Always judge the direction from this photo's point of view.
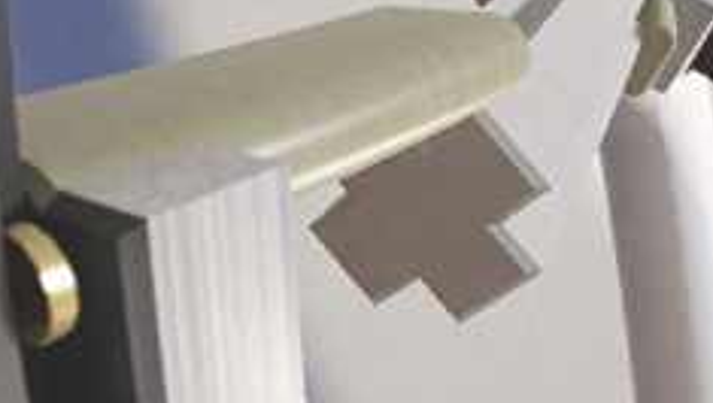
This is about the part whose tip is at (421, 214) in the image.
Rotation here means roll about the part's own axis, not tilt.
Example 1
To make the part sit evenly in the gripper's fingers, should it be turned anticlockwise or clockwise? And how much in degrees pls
Anticlockwise, 19°
